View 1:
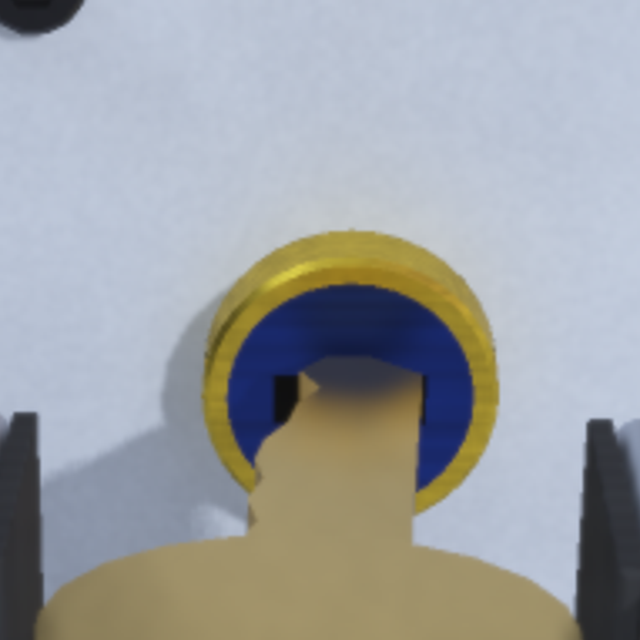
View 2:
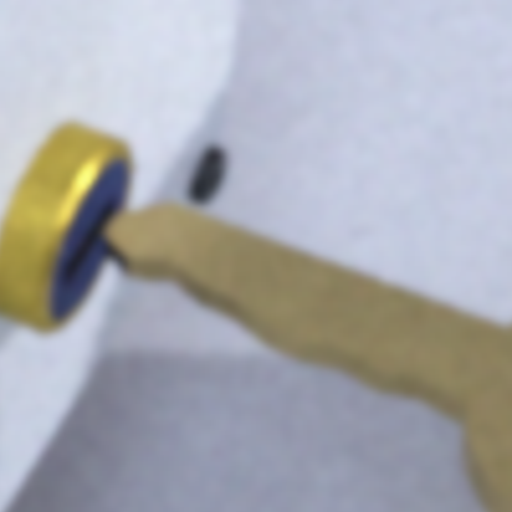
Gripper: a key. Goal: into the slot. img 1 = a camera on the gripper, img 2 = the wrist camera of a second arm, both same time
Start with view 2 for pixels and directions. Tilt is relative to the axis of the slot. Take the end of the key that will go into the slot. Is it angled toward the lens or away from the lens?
Away from the lens

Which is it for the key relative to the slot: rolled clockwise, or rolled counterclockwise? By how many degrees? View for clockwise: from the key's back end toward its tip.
clockwise, 1°

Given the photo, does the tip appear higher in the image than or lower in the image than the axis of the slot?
higher

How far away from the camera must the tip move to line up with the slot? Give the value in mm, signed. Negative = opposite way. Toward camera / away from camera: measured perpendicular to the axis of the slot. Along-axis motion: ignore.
+1.8

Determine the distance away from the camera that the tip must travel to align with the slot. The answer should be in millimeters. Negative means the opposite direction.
+1.8

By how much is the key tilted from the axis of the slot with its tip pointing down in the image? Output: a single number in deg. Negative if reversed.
+1
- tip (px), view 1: (348, 379)
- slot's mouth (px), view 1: (349, 399)
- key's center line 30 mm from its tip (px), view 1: (321, 564)
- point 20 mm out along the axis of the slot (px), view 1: (352, 547)
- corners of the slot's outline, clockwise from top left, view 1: (273, 374), (427, 374), (425, 424), (273, 423)
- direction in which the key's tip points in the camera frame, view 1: [0.13, -0.35, 0.93]
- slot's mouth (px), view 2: (89, 240)
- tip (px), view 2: (112, 233)
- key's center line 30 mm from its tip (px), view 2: (464, 369)
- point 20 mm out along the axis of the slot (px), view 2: (316, 332)
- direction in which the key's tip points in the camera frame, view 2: [-0.83, -0.35, 0.44]
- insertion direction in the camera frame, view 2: [-0.86, -0.38, 0.34]
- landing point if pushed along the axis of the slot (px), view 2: (89, 224)
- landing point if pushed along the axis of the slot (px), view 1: (348, 366)

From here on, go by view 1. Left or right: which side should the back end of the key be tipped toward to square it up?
Right
